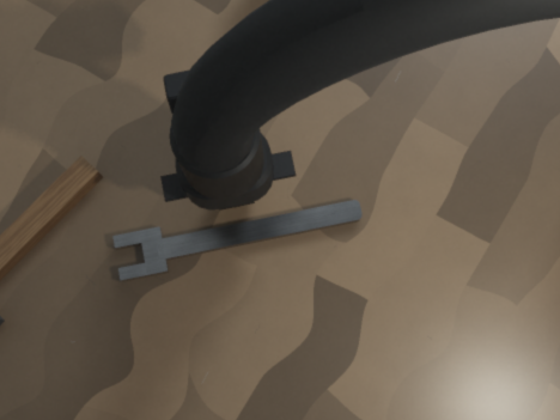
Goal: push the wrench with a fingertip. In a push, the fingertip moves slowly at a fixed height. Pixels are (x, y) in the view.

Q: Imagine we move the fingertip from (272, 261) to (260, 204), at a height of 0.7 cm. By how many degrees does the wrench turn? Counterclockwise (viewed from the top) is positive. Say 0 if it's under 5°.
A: 22
